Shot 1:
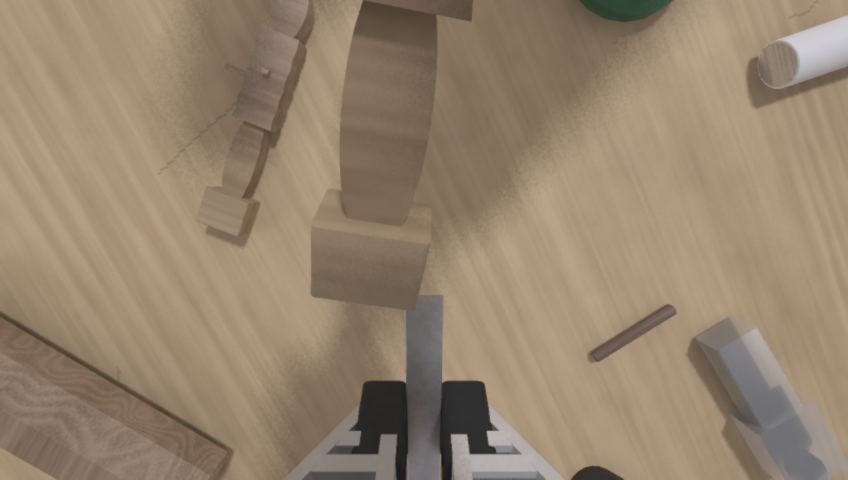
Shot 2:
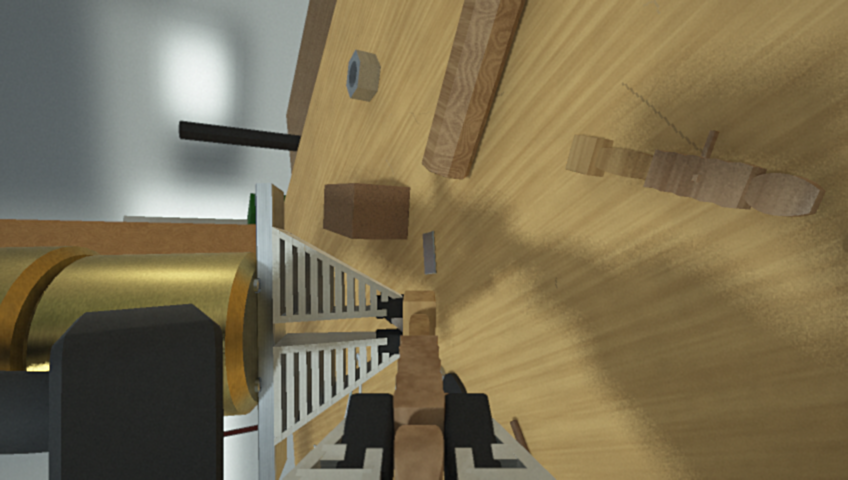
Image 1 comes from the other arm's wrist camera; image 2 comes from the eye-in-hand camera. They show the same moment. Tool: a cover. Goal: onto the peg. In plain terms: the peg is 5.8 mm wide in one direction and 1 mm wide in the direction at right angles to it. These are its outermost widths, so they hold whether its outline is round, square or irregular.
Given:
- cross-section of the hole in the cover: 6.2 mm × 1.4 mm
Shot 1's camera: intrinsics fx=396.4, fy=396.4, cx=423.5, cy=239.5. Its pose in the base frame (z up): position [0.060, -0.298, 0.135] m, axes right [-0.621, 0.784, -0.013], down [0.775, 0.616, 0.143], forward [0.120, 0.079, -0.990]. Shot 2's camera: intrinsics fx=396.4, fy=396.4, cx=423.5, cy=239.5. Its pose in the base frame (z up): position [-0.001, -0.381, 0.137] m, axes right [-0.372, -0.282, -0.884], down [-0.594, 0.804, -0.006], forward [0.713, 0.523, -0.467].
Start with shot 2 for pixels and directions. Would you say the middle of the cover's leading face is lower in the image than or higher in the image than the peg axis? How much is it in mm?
8.1 mm higher

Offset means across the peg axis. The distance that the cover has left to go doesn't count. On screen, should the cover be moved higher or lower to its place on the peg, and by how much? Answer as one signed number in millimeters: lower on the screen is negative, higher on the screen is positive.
-8.1 mm

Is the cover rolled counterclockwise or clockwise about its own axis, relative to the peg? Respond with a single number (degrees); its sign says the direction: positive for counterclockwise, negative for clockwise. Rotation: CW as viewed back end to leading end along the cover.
0

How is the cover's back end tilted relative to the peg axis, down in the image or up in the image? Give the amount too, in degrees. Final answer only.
10 deg down

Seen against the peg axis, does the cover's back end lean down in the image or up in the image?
Down

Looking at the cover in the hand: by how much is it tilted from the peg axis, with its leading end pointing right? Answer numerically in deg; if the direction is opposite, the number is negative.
+15

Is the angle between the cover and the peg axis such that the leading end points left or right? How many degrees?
15 deg right
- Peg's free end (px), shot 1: (424, 296)
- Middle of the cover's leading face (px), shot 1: (367, 282)
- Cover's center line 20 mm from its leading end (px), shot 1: (383, 155)
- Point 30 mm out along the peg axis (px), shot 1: (424, 77)
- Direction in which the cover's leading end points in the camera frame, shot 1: [-0.17, 0.80, 0.57]
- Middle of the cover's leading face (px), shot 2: (419, 312)
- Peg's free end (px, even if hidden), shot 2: (418, 336)
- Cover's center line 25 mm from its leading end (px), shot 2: (419, 343)
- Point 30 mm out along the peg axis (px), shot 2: (450, 360)
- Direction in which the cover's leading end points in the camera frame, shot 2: [-0.01, -0.14, 0.99]
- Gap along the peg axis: 2.5 mm
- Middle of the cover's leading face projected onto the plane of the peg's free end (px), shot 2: (417, 311)
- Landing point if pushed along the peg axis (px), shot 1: (368, 297)
